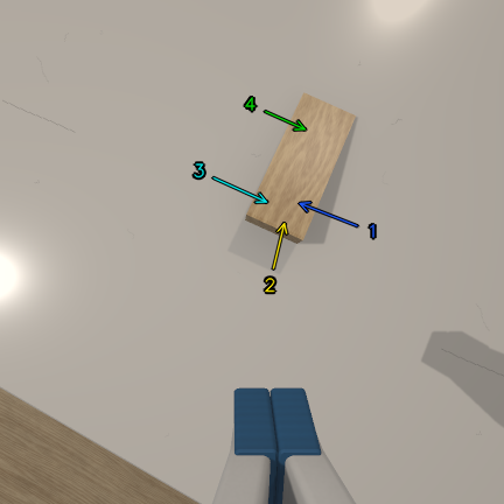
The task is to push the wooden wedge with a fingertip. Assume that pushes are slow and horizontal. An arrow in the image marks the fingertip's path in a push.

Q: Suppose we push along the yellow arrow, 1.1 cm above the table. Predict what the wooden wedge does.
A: It slides along with almost no turn.
